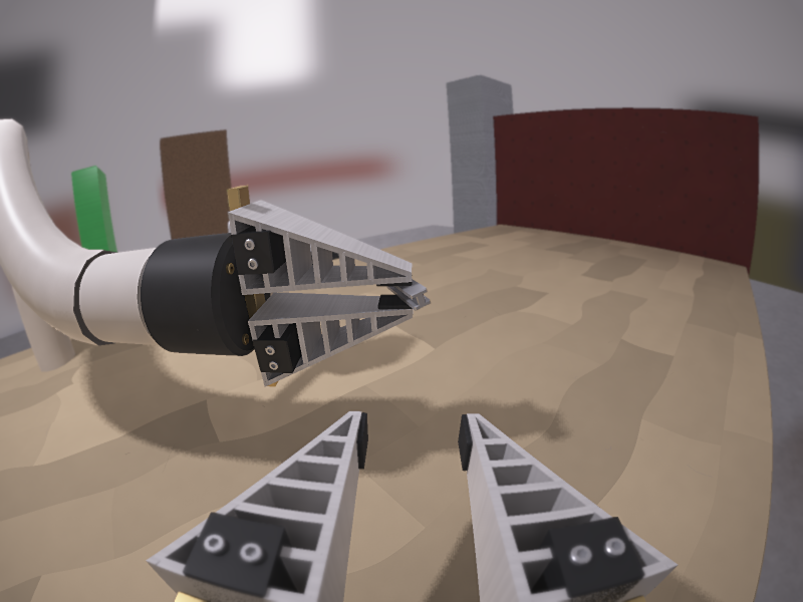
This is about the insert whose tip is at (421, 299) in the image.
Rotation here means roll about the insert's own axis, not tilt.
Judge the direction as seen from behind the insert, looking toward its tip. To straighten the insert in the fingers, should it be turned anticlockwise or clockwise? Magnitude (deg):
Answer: 15 degrees anticlockwise

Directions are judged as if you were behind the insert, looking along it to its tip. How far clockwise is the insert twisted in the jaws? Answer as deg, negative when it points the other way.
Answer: +15

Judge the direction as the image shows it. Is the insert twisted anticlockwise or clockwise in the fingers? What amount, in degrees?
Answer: 15 degrees anticlockwise
